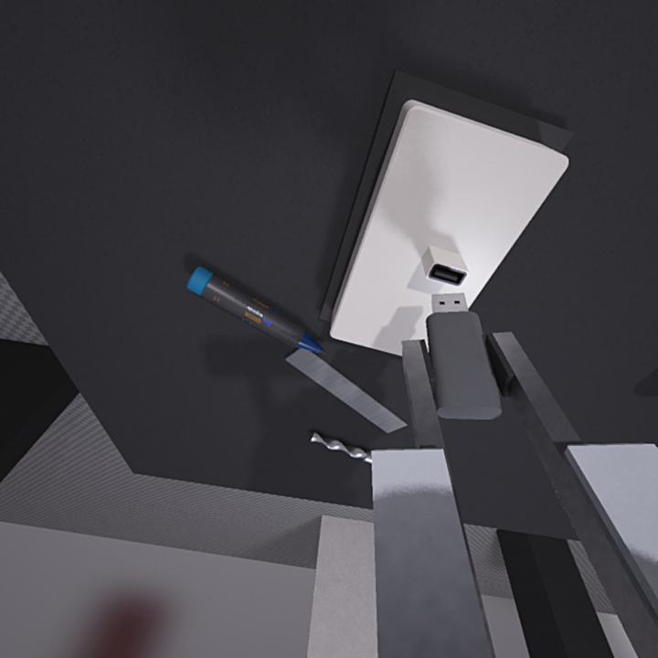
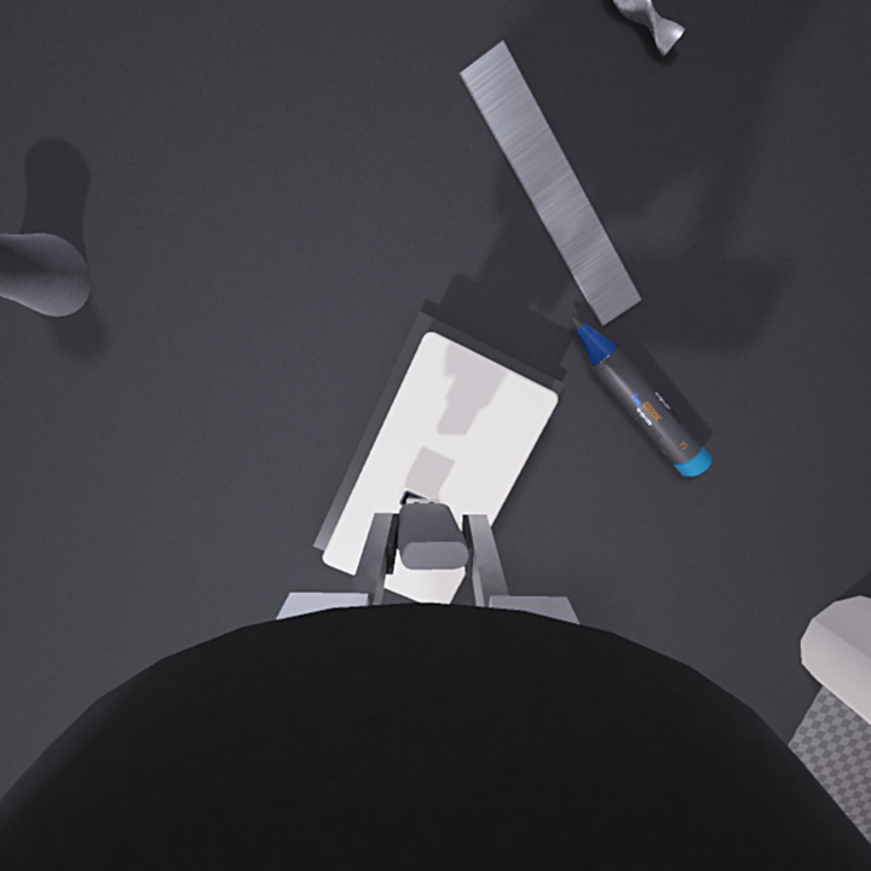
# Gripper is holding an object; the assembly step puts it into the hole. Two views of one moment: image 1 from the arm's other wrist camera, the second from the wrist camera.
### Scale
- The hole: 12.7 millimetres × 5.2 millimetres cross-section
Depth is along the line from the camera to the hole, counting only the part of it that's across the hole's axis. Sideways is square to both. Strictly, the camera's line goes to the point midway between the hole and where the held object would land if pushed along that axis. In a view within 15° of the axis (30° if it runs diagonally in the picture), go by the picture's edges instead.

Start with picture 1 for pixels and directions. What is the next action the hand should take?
Swing the object's rear end 5° right and 5° to the near side, pivoting on its tip. Roll it 24° clockwise, as seen from its rear end. Shift the object 2.7 mm right and 2.9 mm to the near side. Then slide it straight in.
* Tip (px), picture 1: (447, 297)
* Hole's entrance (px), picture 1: (447, 275)
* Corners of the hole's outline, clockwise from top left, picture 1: (435, 265), (465, 274), (458, 284), (429, 276)
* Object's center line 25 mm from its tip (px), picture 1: (456, 345)
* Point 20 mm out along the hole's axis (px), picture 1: (457, 303)
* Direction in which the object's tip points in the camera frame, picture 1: [0.13, -0.73, 0.67]
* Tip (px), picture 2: (423, 504)
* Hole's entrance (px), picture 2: (418, 503)
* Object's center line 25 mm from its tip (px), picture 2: (427, 525)
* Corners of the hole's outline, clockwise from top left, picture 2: (406, 491), (435, 504), (430, 516), (401, 503)
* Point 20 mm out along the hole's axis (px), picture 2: (418, 524)
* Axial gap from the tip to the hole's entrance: 10.4 mm
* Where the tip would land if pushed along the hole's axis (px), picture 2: (422, 495)
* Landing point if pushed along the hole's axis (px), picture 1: (442, 283)
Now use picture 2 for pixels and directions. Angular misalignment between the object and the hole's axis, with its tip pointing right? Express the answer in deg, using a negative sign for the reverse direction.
-3
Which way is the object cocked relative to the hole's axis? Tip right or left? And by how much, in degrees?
3° left
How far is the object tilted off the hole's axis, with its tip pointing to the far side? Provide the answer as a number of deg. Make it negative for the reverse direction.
6
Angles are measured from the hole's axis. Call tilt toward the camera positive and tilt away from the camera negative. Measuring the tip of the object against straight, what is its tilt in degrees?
-6°
